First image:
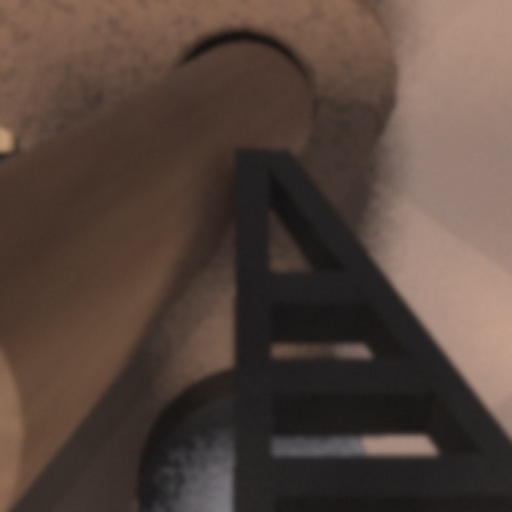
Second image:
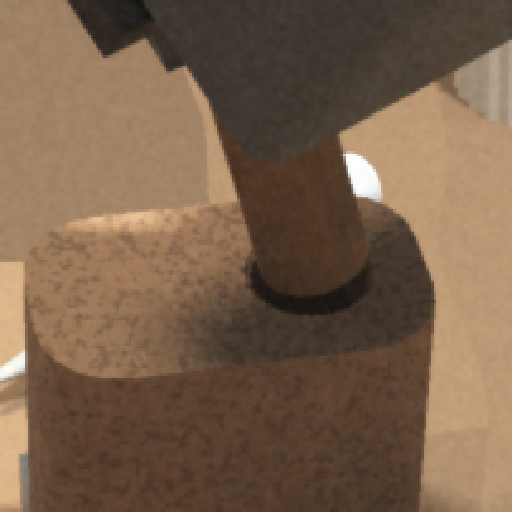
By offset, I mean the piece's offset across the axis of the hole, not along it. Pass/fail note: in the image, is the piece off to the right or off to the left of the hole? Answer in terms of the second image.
Off to the right
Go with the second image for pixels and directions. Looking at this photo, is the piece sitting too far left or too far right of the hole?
It's sitting too far right.
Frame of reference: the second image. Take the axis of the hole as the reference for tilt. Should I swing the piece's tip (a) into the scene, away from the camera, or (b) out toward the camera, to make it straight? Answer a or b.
b
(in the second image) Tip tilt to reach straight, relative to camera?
2° toward the camera.
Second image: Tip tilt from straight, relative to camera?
2° away from the camera.
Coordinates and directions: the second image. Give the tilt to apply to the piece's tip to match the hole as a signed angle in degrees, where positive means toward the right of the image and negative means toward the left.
-14°
